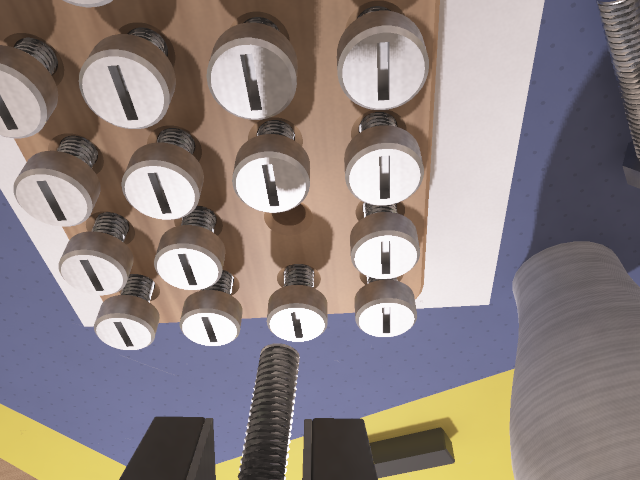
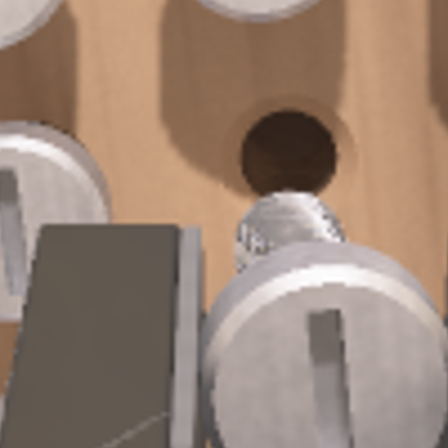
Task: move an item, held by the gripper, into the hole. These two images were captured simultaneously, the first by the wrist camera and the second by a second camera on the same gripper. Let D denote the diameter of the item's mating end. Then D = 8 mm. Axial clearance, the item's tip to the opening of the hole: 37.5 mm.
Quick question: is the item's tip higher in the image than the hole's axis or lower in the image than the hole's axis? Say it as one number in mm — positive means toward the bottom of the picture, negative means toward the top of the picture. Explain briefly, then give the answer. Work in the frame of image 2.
Tip at (288, 243), hole at (288, 162)
Gap along the axis ≈ 37.5 mm
Pushed straight in, it lands at (290, 134)
Its miss has a component of 27.6 px toward the top of the picture
Scale that way ≈ 11.58 px/mm
Offset = 27.6 / 11.58 = 2.4 mm
So: -2.4

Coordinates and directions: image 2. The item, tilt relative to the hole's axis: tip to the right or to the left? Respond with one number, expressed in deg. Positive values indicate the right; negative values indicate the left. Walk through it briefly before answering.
Tip at (288, 243)
30 mm back along its center line: (323, 367)
If it were straight, that would be at (286, 367)
The difference has a component of 37.3 px to the right
At about 16.8 px/mm, that's 37.3 / 16.8 = 2.2 mm
Its tail end leans asin(2.2 / 30) = 4° that way, so its tip points to the left
So: -4

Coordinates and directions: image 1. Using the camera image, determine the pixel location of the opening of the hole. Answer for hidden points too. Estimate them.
(288, 217)

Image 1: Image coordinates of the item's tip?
(280, 354)

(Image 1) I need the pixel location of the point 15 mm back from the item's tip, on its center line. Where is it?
(269, 425)

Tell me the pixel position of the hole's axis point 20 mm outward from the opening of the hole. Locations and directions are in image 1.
(284, 279)

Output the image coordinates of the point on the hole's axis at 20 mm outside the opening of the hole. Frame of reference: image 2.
(287, 217)

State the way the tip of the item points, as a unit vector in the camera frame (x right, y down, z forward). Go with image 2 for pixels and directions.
[-0.07, -0.31, 0.95]

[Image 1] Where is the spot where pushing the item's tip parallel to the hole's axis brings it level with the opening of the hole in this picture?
(288, 225)

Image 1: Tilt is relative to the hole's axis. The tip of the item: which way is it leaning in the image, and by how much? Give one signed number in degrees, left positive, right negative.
-4°

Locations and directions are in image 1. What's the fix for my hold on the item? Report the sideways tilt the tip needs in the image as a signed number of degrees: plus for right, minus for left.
-4°
